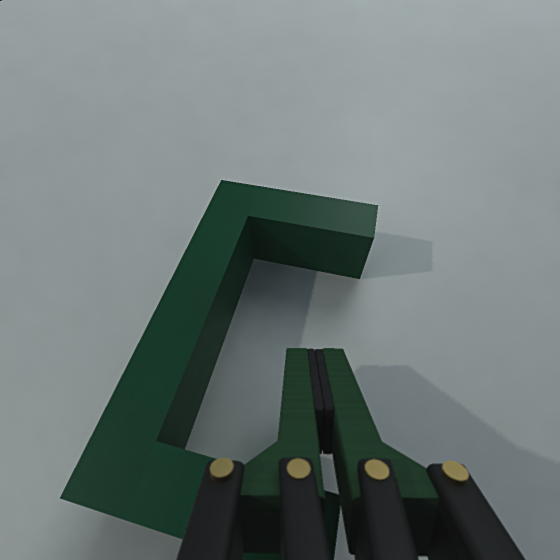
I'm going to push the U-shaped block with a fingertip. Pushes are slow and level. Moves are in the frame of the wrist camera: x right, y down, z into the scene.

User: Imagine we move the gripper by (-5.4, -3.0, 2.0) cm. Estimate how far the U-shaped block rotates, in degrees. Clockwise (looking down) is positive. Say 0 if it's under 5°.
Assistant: 0

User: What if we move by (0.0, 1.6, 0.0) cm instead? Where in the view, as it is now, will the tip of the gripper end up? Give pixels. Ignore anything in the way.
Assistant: (314, 412)

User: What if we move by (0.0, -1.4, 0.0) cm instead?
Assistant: (314, 329)

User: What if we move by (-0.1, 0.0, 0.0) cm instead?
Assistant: (312, 367)
